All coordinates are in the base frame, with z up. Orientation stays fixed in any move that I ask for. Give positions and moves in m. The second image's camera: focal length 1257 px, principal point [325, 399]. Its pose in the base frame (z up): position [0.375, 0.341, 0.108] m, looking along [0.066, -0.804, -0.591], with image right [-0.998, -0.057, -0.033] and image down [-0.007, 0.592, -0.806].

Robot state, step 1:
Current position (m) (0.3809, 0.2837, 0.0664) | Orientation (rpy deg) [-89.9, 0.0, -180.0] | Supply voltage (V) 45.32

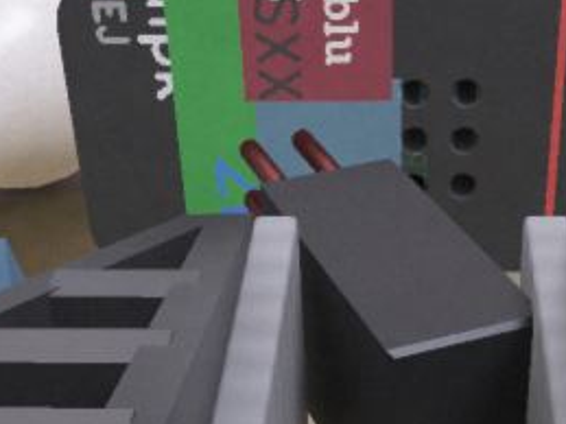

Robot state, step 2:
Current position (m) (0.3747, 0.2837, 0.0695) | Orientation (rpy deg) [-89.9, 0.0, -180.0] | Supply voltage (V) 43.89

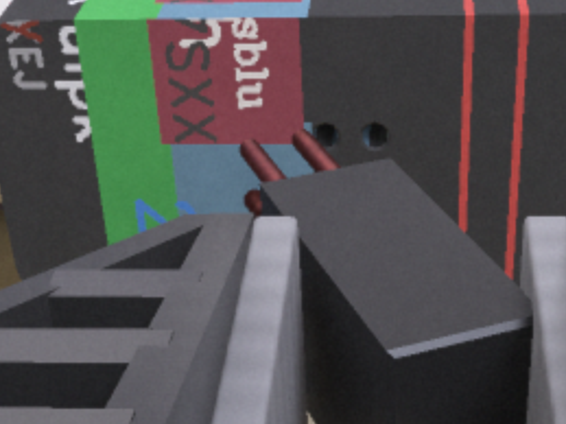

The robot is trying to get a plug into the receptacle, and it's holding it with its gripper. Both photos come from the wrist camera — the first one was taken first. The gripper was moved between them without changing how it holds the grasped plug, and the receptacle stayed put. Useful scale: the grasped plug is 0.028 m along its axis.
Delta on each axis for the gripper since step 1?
(-0.0062, 0.0000, 0.0031)
